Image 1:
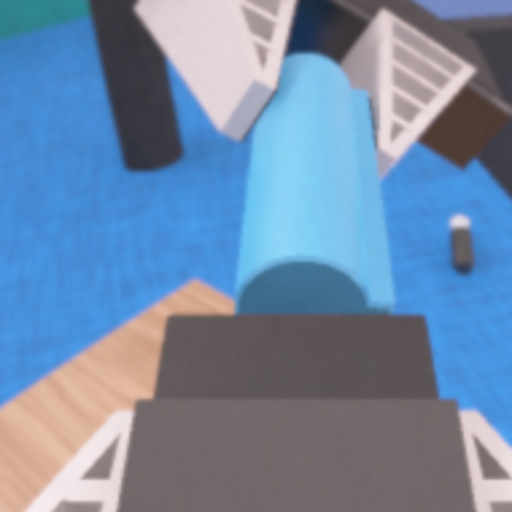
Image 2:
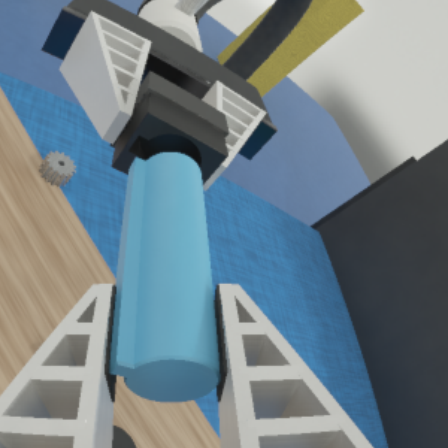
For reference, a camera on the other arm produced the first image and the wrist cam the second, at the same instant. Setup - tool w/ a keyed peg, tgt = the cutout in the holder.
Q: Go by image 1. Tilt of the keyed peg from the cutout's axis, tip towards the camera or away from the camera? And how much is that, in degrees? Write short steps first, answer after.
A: Tip at (302, 311)
50 mm back along its center line: (304, 142)
If it were straight, that would be at (301, 145)
The difference has a component of 2.6 px towards the camera
At about 4.41 px/mm, that's 2.6 / 4.41 = 0.6 mm
Its rear end leans asin(0.6 / 50) = 1° that way, so its tip points away from the camera
Answer: 1° away

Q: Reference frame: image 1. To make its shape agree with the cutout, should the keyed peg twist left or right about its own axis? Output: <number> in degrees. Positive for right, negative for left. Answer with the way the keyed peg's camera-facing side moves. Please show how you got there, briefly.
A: Across its tip, its midline runs from (227, 305) to (377, 318)
Matched to the cutout, that would run from (227, 311) to (378, 312)
So it's rolled about 6° right
Answer: -6

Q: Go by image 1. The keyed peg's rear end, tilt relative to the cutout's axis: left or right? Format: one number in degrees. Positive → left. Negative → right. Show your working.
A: Tip at (302, 311)
50 mm back along its center line: (304, 142)
If it were straight, that would be at (301, 145)
The difference has a component of 3.5 px right
At about 5.14 px/mm, that's 3.5 / 5.14 = 0.7 mm
Its rear end leans asin(0.7 / 50) = 1° that way, so its tip points left
Answer: -1

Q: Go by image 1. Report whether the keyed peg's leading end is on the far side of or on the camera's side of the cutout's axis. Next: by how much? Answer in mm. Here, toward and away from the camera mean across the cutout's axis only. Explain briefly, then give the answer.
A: Image 1: tip at (302, 311), cutout at (296, 383)
Image 2: tip at (170, 177), cutout at (169, 161)
Let g be the gap along the axis, d the offset away from image 1's camera, and s the offset to the right in image 1
s ≈ 0.9 mm
In image 1 it looks 10.4 mm out along the axis: 0.73 g - 0.69 d = 10.4
In image 2 it looks 5.2 mm out along the axis: 0.55 g + 0.7 d - 0.46 s = 5.2
Solving: g = 12.5 mm, d = -1.8 mm
Answer: 1.8 mm to the camera's side

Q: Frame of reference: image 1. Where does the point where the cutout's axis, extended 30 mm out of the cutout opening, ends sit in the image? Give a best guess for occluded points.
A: (296, 250)

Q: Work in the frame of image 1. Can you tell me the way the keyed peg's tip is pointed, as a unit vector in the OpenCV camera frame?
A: [-0.01, 0.77, -0.63]

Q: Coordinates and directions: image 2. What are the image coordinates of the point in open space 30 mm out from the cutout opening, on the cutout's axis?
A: (170, 217)

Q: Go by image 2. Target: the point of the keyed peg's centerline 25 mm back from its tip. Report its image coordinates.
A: (170, 228)

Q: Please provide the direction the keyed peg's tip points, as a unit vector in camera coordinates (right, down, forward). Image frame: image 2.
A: [-0.02, -0.77, 0.64]

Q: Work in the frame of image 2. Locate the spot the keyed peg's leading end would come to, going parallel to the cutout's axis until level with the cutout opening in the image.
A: (169, 156)

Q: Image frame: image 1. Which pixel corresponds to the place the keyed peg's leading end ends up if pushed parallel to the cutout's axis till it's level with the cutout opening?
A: (303, 373)

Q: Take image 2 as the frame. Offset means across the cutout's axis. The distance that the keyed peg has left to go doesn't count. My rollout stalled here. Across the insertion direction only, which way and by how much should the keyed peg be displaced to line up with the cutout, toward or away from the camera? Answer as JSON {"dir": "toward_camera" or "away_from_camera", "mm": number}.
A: {"dir": "away_from_camera", "mm": 2.0}

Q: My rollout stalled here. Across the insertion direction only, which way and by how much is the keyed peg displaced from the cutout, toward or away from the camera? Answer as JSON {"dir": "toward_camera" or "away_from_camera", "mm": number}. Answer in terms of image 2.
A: {"dir": "toward_camera", "mm": 2.0}
